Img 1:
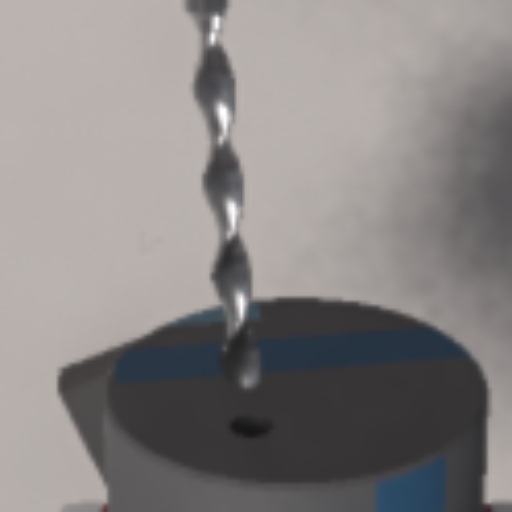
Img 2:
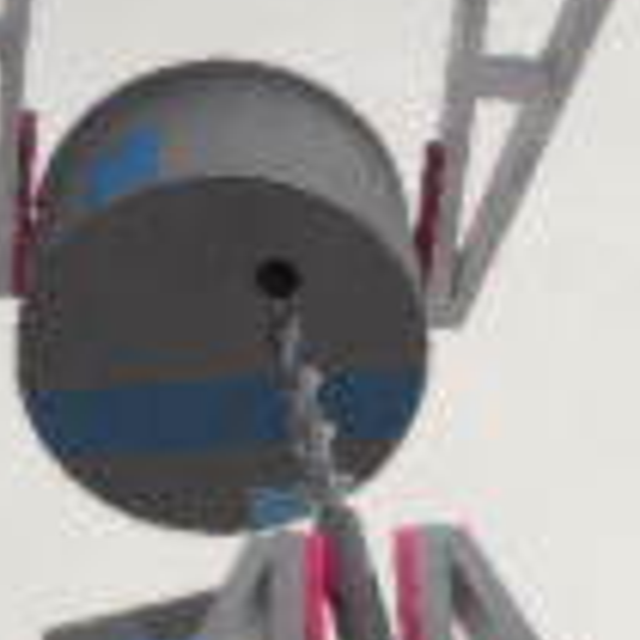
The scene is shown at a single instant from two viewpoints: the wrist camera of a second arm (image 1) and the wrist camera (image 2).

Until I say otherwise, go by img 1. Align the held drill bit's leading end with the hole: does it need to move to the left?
no
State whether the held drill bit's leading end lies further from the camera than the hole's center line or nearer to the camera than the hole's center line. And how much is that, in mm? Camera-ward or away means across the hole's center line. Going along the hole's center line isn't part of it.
2.0 mm further
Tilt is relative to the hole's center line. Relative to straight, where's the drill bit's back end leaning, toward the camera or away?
It's leaning toward the camera.
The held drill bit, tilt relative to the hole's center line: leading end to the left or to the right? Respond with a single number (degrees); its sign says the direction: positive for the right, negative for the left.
+3
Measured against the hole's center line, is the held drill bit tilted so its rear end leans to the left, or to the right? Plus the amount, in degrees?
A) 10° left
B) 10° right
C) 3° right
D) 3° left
D
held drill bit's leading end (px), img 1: (241, 379)
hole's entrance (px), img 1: (251, 425)
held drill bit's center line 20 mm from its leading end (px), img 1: (221, 171)
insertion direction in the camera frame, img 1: [0.01, 0.94, 0.33]
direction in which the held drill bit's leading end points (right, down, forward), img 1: [0.06, 0.91, 0.41]
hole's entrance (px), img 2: (277, 279)
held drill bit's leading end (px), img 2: (287, 321)
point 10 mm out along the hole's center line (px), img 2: (281, 339)
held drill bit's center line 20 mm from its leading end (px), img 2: (314, 432)
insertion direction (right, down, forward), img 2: [-0.04, -0.36, 0.93]
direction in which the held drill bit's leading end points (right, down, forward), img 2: [-0.11, -0.27, 0.96]
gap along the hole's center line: 3.3 mm
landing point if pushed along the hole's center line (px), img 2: (285, 301)
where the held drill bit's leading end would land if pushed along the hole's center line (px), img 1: (241, 413)
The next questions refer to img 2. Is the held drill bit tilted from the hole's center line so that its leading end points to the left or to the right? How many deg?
4° left
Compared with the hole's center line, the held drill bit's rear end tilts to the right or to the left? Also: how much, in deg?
4° right
